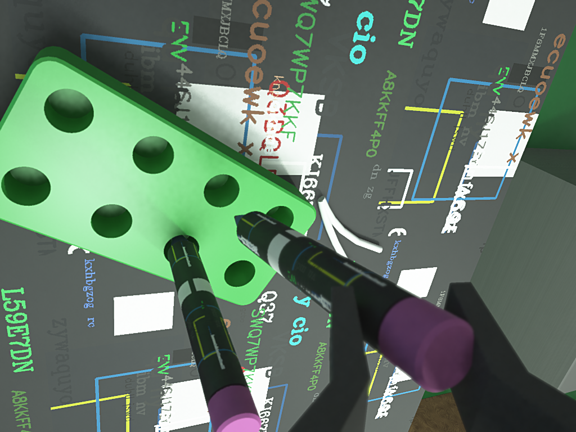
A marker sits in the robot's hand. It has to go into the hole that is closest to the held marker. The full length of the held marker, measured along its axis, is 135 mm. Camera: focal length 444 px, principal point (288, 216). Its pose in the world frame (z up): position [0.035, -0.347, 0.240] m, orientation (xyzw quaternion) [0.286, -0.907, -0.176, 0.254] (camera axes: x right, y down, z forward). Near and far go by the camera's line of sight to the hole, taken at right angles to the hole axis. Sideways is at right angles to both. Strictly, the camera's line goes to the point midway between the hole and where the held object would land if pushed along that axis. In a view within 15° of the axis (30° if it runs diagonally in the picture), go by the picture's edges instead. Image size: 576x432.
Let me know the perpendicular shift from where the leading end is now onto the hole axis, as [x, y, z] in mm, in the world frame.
[0.4, -0.7, 0.0]
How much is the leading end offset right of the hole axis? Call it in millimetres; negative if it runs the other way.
0
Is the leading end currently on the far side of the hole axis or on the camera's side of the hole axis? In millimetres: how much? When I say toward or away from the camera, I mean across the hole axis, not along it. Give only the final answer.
1 mm to the far side
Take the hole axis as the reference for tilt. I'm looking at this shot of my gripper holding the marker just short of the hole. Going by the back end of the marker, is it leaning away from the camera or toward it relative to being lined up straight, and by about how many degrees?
Toward the camera, 12.8°
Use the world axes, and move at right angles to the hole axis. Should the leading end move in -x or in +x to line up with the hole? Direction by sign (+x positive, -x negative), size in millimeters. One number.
0
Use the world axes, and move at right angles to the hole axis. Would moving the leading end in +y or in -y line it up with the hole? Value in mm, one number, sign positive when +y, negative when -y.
-1
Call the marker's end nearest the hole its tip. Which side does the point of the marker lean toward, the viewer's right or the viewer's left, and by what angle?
The viewer's left, 9.7°
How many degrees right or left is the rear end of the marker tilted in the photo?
9.7° right.
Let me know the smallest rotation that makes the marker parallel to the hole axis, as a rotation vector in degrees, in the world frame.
[-14, -7, 0]
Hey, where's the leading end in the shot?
(235, 217)
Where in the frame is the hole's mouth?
(221, 191)
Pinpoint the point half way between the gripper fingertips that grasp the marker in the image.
(396, 318)
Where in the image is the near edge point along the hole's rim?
(213, 176)
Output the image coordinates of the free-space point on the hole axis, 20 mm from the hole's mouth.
(231, 208)
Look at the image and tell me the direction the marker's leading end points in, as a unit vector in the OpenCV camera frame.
[-0.41, -0.20, 0.89]
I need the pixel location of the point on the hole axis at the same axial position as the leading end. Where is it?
(235, 215)
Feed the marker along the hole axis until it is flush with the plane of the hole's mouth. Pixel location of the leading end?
(221, 192)
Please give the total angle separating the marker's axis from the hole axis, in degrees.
16.0
